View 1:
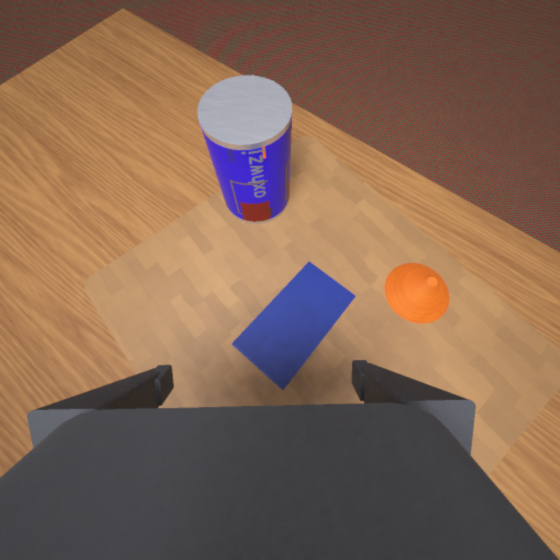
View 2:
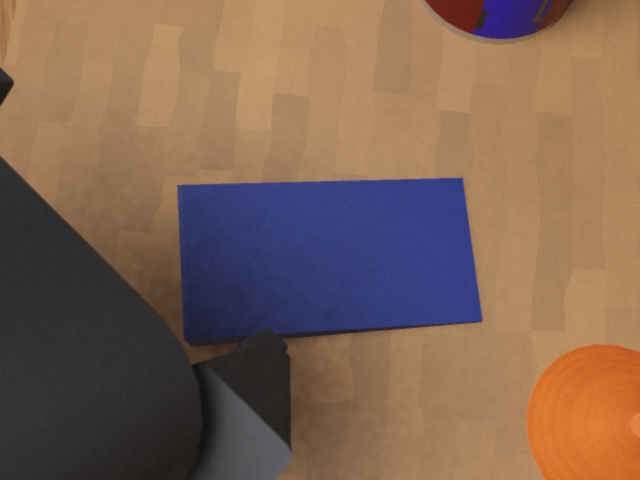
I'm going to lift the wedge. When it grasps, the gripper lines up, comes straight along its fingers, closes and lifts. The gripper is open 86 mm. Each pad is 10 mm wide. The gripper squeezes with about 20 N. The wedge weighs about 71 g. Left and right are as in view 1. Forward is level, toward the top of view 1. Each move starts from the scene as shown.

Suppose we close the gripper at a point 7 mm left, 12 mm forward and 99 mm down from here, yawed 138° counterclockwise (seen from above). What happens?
The fingers miss it, and close on air.

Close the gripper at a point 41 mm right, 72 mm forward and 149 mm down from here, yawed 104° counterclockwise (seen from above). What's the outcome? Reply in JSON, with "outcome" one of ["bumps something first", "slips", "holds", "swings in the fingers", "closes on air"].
{"outcome": "bumps something first"}

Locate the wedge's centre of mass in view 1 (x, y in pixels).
[287, 331]

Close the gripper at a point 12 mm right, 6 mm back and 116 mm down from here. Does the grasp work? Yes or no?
No

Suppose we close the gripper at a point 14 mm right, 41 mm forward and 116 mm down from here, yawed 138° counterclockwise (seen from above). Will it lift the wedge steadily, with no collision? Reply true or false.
true

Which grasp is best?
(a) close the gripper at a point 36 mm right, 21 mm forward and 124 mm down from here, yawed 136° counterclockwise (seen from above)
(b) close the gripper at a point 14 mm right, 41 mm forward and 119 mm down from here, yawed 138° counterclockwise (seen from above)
(b)
